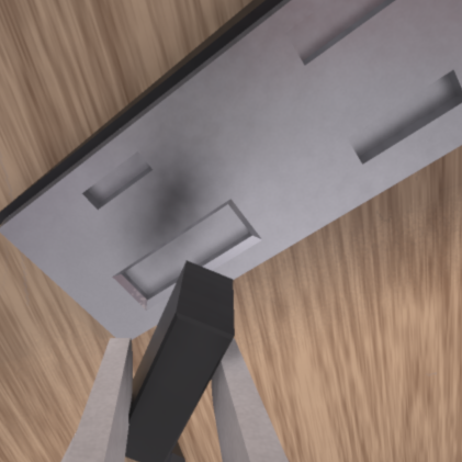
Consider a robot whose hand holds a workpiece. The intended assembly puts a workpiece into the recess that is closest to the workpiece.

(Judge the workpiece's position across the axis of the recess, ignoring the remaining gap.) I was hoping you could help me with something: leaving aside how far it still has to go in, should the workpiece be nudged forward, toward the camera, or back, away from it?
forward
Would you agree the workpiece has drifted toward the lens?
No
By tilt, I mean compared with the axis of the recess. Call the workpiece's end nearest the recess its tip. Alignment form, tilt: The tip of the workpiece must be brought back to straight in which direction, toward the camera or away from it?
The tip must be brought back 9° toward the camera.
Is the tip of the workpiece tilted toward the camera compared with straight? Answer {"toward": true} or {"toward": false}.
{"toward": false}
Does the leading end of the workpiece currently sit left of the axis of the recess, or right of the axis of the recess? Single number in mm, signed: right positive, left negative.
-2.8
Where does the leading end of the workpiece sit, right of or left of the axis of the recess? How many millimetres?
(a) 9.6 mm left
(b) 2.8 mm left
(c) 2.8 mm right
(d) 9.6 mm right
b
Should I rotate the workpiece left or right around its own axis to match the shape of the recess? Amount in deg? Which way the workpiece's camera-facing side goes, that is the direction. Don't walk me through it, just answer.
32 deg right
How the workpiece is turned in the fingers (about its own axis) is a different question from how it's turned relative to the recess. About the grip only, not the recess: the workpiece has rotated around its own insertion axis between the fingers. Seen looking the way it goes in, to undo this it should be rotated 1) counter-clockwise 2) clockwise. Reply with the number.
1
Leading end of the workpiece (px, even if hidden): (179, 331)
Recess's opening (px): (185, 258)
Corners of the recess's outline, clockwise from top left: (120, 277), (228, 207), (253, 238), (147, 304)
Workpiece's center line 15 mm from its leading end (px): (173, 368)
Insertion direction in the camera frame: [0.00, -0.49, 0.87]
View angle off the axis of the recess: 33 deg
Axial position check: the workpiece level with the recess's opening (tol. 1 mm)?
No
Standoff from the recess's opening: 28.4 mm
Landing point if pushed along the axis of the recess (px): (177, 270)
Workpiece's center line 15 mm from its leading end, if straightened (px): (181, 376)
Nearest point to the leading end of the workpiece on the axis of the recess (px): (189, 319)
